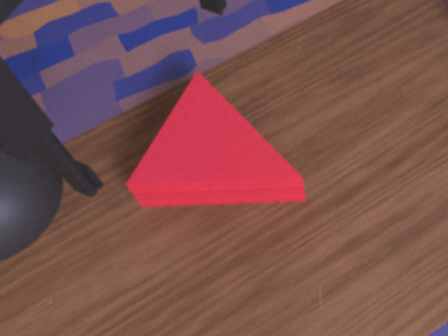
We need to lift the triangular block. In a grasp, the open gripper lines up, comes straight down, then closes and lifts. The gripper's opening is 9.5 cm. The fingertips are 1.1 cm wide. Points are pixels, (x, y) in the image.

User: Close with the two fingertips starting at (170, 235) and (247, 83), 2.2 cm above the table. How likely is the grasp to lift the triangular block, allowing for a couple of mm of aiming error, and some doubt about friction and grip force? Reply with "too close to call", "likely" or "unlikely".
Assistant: likely
